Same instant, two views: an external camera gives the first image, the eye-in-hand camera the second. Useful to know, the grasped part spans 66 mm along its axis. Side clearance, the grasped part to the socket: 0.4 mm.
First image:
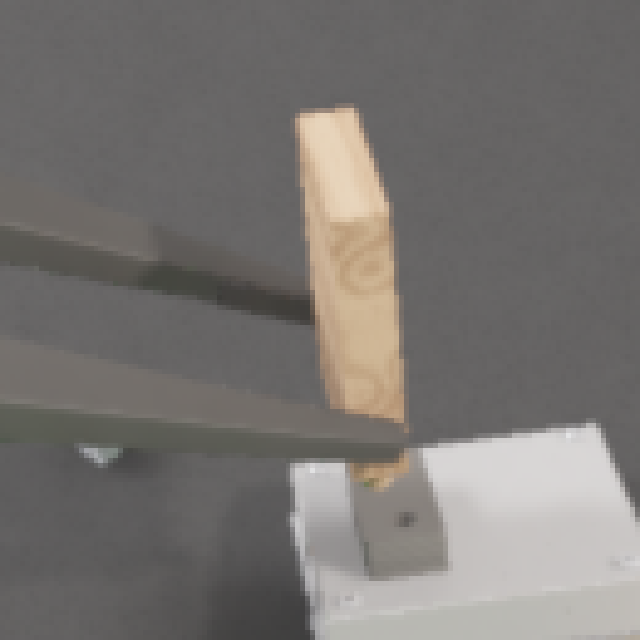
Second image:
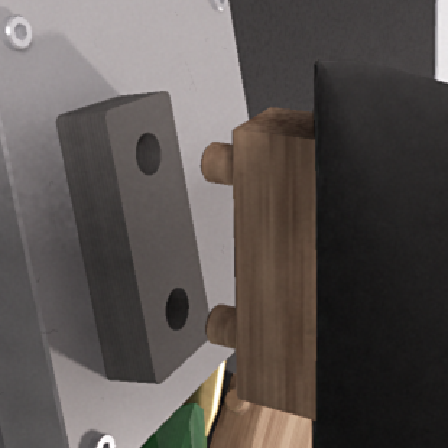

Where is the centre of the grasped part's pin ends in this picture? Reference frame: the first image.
(366,448)

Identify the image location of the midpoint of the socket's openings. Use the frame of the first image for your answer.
(393,493)

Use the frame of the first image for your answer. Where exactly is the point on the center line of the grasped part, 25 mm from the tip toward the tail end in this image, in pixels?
(357,345)

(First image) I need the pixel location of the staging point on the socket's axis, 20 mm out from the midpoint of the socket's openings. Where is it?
(384,403)

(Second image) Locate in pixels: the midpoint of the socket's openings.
(163,232)

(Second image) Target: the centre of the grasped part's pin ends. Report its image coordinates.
(210,243)

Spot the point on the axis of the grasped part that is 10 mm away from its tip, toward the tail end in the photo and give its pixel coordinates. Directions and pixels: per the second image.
(276,256)

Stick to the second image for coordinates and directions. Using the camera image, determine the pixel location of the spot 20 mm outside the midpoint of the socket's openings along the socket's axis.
(284,230)

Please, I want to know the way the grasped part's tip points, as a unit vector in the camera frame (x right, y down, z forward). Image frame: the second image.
[-0.92, -0.09, 0.39]

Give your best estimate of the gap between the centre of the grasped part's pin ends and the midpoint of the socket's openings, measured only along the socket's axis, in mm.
10.8

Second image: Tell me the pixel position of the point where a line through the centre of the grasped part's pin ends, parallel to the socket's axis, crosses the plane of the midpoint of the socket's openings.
(146,244)

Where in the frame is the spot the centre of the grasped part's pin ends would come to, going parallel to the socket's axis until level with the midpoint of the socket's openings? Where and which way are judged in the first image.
(371,497)

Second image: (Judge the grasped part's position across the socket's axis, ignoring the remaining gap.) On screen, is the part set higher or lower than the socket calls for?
lower

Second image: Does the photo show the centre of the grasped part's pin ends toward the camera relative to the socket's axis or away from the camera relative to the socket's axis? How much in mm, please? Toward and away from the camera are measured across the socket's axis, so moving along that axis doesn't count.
4.3 mm toward

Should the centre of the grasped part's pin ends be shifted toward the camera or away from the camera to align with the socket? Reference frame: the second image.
away

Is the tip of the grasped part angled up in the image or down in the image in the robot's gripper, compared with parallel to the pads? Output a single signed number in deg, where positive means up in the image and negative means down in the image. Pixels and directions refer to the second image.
0

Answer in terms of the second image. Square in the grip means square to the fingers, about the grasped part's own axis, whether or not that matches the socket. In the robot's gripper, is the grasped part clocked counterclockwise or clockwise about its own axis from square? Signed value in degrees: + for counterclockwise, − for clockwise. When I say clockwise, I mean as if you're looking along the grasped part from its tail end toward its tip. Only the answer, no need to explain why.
0

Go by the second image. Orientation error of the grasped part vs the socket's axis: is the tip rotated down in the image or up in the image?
up

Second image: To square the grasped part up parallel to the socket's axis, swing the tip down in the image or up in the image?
down

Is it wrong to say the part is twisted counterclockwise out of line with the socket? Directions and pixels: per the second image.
No

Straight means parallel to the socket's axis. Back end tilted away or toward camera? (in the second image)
away

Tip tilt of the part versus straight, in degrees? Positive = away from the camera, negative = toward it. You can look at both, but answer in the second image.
-4°
